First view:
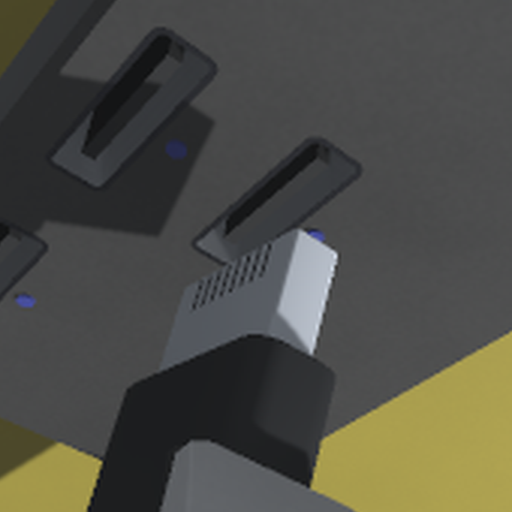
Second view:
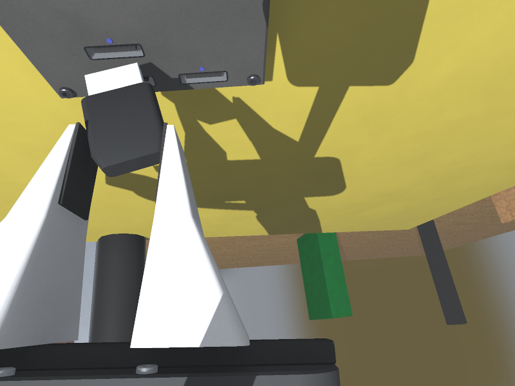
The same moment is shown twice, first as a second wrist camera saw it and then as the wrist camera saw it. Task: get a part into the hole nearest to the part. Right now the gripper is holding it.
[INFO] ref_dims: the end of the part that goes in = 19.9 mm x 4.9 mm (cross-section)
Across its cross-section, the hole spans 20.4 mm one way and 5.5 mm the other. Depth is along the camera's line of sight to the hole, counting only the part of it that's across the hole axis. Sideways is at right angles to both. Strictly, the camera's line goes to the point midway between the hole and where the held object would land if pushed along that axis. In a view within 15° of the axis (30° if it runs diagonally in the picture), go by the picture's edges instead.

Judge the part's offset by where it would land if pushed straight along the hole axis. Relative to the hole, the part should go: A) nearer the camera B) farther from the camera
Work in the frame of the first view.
B

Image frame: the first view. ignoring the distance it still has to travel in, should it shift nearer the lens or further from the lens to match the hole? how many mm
further from the lens, 1.0 mm

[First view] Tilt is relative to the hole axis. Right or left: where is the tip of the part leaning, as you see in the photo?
right

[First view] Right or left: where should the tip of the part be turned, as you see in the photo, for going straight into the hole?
left

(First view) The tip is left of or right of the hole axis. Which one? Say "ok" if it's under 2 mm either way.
ok

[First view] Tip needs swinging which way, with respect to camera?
Away from the camera.
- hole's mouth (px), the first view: (272, 209)
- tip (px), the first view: (257, 270)
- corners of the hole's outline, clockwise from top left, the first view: (195, 244), (315, 139), (358, 169), (236, 269)
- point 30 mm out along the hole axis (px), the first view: (237, 460)
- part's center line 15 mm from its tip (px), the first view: (216, 410)
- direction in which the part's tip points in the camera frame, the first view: [0.21, -0.89, 0.40]
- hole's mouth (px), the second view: (115, 52)
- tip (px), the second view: (113, 73)
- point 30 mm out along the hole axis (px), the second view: (110, 116)
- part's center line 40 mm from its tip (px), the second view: (134, 160)
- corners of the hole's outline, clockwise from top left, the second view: (85, 48), (139, 44), (143, 55), (91, 59)
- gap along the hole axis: 9.4 mm
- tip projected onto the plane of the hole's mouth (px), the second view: (114, 54)
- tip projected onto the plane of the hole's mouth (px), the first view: (267, 201)
